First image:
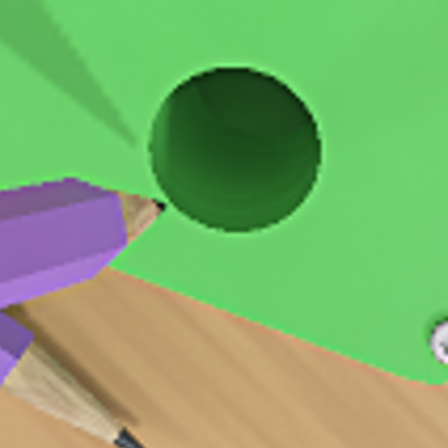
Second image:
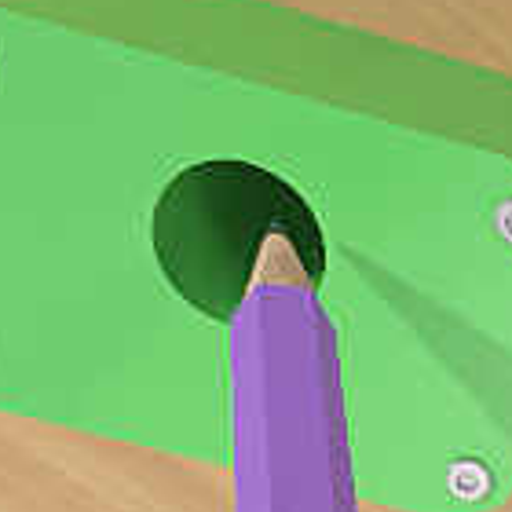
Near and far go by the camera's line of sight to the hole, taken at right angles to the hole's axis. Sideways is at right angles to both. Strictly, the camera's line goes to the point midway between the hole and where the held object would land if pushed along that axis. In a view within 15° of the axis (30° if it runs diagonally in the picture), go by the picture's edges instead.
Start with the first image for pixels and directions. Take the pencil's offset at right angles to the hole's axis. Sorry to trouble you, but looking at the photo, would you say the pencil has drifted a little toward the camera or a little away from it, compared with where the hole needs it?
away

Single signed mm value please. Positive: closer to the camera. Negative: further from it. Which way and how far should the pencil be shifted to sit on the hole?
5.4

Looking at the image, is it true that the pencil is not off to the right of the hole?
Yes

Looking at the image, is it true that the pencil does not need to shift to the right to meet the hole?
No

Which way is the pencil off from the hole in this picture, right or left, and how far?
Left, 4.1 mm

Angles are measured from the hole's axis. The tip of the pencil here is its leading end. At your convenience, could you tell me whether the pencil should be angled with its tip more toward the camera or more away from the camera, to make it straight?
Toward

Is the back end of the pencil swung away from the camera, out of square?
No

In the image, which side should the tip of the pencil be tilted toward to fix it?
Left

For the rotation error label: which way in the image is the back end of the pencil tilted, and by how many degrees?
Left, 16°
